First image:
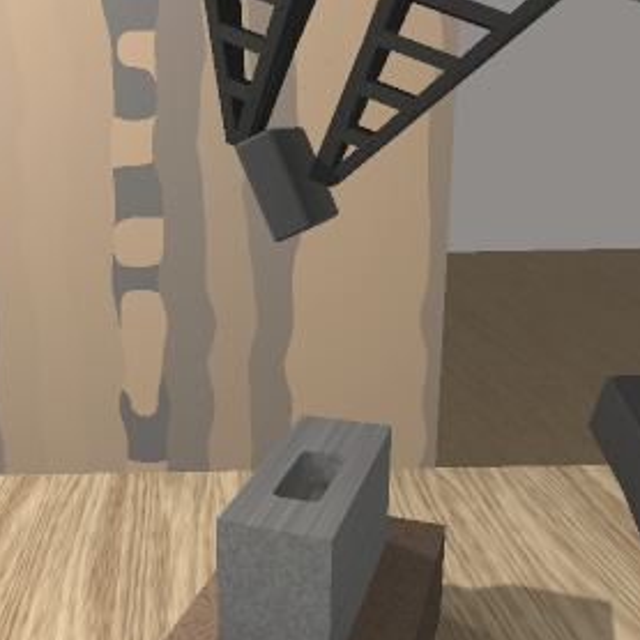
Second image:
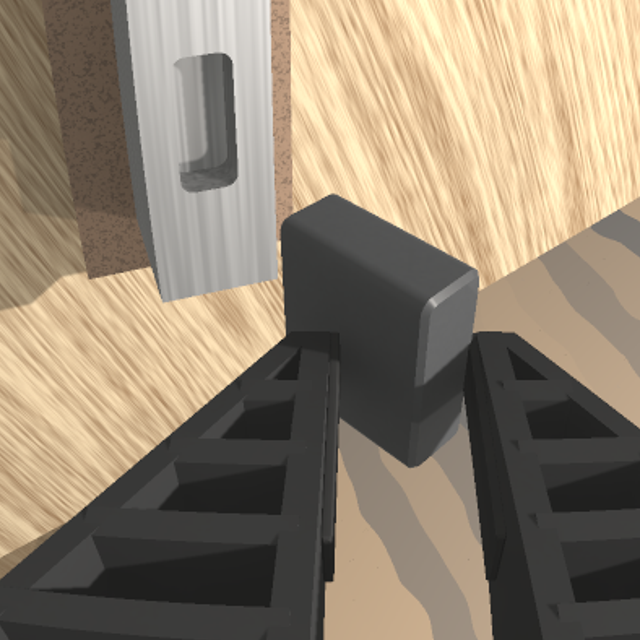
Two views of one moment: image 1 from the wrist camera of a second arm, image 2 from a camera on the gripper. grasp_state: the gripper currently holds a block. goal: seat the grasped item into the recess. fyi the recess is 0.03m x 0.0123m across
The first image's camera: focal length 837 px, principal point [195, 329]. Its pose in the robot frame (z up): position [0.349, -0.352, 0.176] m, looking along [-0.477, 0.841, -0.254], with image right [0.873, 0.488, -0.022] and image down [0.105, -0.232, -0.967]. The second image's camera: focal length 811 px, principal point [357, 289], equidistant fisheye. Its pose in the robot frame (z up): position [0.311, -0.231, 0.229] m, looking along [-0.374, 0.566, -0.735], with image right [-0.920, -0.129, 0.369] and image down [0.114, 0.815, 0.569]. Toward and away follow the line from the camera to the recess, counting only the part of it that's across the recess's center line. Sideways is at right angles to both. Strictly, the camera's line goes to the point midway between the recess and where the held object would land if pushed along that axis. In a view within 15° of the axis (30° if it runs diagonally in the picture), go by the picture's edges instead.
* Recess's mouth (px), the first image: [310, 474]
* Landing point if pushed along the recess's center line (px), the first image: [306, 482]
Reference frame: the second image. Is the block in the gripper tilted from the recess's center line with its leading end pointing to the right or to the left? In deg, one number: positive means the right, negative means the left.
-22.4
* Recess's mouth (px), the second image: [205, 125]
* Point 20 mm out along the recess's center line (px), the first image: [311, 401]
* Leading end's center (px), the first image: [309, 228]
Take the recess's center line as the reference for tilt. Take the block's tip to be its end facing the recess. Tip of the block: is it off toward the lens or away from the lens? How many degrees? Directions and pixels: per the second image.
Toward the lens, 10.1°
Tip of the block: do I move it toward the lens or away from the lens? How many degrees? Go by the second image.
Away from the lens, 10.1°
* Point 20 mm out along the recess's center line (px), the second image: [229, 169]
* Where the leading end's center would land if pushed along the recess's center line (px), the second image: [203, 103]
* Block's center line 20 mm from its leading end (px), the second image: [424, 365]
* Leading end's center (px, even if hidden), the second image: [309, 291]
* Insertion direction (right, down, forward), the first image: [0.02, 0.97, 0.25]
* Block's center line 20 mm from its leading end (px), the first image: [275, 149]
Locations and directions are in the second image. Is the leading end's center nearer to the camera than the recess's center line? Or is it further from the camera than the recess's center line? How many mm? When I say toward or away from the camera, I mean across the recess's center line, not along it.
Nearer, 4.4 mm
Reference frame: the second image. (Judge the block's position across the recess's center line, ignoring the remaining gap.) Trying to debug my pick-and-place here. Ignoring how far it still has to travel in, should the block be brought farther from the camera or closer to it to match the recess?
Farther
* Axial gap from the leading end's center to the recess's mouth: 64.4 mm
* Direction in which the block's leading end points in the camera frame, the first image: [0.40, 0.91, 0.07]
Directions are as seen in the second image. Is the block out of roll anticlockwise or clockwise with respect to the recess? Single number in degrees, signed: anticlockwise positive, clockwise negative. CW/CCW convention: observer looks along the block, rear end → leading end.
+1.4
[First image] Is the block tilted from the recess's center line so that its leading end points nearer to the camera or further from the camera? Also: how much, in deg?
Nearer, 7.2 deg
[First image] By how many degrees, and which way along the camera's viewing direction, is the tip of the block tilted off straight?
7.2° toward the camera
